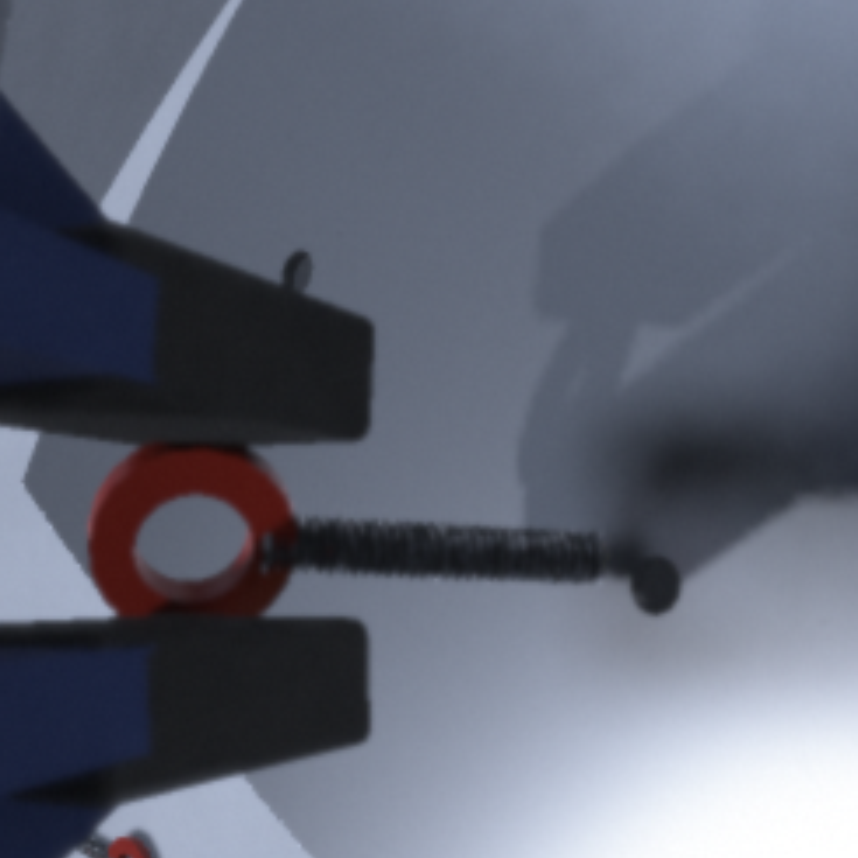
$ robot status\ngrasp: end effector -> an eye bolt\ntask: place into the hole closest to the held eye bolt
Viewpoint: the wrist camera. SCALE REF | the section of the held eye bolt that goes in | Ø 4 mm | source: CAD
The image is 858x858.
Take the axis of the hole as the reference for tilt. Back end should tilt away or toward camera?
toward

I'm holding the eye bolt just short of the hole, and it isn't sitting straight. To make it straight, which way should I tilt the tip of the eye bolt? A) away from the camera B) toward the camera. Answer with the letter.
A

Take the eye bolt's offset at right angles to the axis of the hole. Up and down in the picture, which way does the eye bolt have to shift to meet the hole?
Down

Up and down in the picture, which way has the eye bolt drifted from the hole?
Up

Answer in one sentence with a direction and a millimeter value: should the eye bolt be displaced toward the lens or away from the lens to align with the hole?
It should be displaced 3.8 mm toward the lens.

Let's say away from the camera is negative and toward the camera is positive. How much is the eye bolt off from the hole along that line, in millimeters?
-3.8 mm

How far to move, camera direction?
3.8 mm toward the camera.
